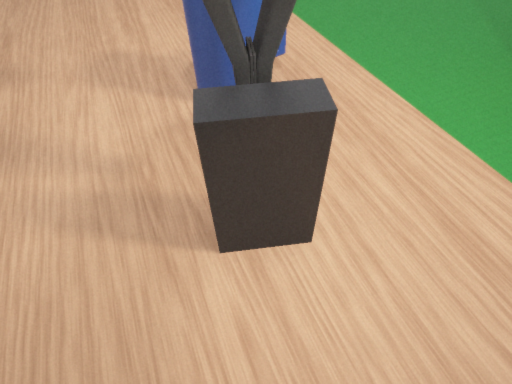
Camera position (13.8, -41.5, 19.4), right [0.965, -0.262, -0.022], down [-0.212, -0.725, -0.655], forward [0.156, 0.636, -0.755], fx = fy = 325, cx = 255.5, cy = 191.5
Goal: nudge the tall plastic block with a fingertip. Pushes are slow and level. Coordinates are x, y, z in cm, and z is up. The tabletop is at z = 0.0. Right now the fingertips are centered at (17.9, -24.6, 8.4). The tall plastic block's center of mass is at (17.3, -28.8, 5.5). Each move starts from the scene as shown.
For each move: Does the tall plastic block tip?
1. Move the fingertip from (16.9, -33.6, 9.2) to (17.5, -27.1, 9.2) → Yes
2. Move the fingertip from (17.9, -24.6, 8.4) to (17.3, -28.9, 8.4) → Yes
